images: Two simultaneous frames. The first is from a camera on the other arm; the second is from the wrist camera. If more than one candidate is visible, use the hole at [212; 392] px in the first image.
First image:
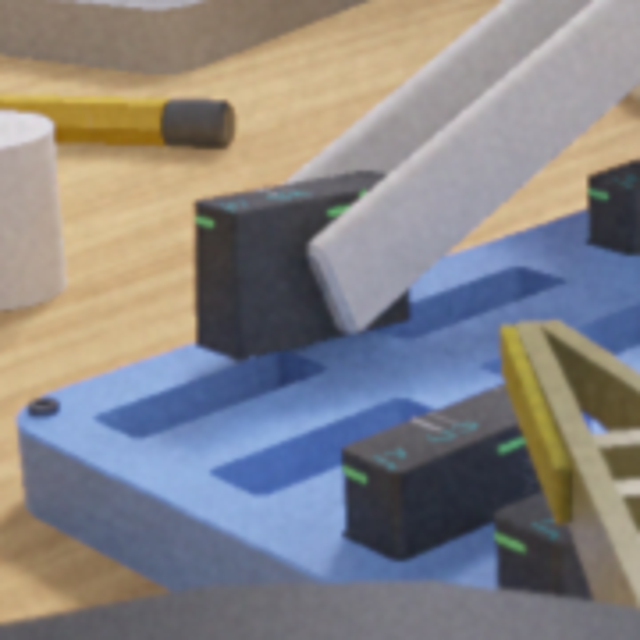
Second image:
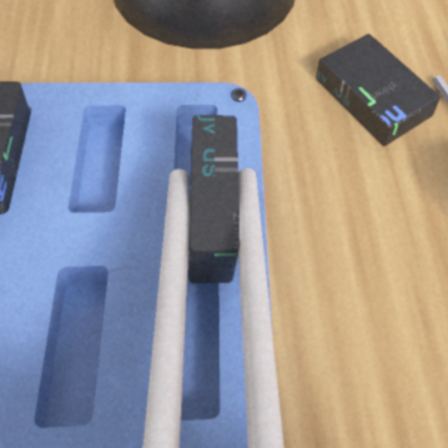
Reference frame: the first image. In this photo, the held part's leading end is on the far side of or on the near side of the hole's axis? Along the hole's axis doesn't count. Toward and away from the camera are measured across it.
far side

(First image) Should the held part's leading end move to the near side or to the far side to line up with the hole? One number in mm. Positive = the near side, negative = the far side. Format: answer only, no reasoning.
15.0

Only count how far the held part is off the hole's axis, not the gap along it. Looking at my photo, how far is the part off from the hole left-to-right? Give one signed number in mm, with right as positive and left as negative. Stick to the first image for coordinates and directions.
+13.2 mm

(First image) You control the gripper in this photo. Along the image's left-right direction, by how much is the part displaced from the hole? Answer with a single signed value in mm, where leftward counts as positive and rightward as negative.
-13.2 mm

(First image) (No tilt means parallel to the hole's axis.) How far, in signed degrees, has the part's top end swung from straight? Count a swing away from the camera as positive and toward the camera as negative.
+5°

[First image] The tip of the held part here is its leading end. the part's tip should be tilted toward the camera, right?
no

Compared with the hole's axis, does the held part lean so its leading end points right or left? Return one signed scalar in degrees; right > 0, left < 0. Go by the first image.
-3

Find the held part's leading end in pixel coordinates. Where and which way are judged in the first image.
[304, 333]

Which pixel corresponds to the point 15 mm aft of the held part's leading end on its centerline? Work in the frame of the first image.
[304, 229]

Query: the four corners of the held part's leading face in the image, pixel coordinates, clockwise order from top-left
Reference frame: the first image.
[191, 346], [366, 307], [414, 321], [237, 362]

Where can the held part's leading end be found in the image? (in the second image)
[211, 217]

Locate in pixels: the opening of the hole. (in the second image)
[196, 154]

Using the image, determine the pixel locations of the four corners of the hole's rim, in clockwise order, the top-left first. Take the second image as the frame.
[176, 104], [217, 104], [218, 210], [172, 211]

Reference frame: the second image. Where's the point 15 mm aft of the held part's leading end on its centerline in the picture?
[213, 189]

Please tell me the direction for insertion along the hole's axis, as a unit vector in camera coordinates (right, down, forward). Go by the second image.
[-0.07, 0.66, 0.75]

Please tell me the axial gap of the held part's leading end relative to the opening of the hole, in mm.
1.9

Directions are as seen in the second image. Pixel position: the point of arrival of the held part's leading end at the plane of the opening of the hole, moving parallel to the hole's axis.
[211, 220]

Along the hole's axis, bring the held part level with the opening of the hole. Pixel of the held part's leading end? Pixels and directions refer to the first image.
[305, 346]
